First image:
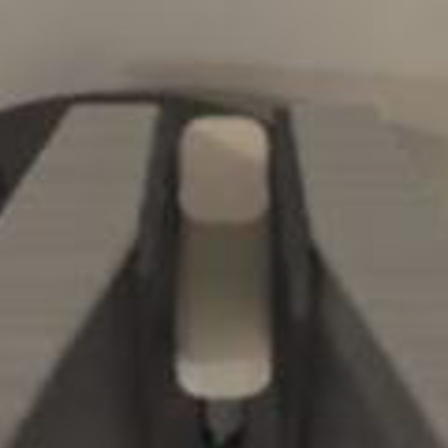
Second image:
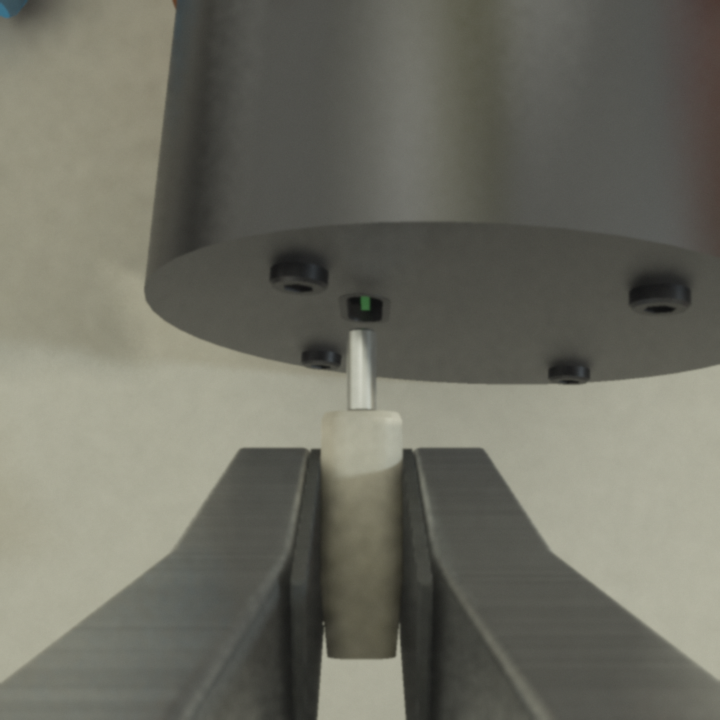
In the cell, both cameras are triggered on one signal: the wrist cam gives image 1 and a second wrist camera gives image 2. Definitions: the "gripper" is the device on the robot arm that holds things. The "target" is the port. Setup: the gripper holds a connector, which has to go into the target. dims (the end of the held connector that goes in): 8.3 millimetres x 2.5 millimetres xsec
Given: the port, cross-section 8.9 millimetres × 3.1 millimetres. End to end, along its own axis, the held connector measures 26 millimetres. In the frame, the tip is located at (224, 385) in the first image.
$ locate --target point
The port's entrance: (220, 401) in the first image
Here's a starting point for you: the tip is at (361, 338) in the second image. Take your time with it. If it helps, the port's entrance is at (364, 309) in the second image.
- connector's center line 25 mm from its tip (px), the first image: (224, 179)
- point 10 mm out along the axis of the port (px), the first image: (228, 331)
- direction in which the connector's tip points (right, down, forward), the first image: [0.00, 0.75, 0.66]
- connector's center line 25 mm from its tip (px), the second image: (361, 638)
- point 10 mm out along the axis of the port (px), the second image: (357, 423)
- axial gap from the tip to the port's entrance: 2.6 mm
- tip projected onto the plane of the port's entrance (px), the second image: (363, 308)
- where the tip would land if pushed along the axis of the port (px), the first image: (221, 403)
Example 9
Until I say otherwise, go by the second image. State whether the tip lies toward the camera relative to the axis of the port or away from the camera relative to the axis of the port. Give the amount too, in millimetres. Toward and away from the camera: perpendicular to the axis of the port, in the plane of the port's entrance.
toward, 0.1 mm
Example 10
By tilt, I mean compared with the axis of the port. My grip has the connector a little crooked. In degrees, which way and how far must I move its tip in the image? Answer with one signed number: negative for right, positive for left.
-3.6°
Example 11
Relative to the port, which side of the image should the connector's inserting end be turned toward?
Right
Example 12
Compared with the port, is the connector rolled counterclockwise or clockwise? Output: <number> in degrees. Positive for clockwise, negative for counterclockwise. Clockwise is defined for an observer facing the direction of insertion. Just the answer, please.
0.5
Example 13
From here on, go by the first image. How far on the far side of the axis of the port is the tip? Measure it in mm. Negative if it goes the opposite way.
-0.1
